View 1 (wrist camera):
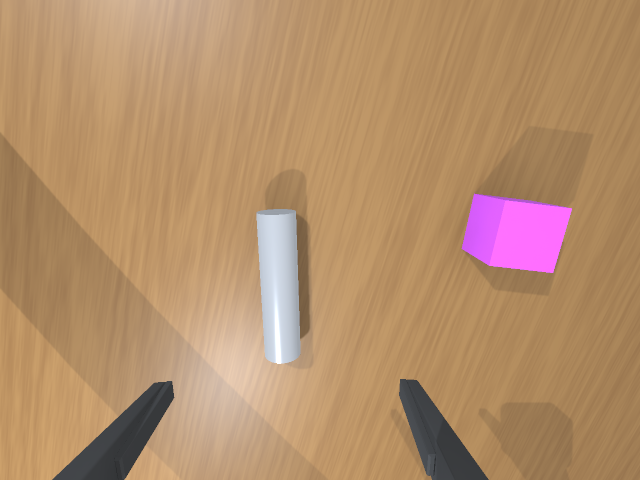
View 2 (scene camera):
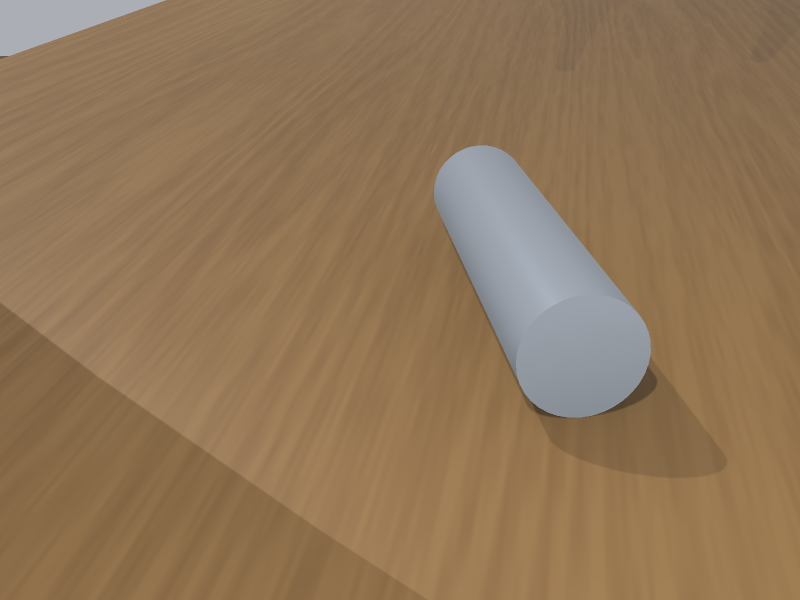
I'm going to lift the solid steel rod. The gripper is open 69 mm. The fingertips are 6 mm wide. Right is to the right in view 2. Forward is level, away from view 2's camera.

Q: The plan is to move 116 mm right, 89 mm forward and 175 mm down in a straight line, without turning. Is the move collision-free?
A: Yes
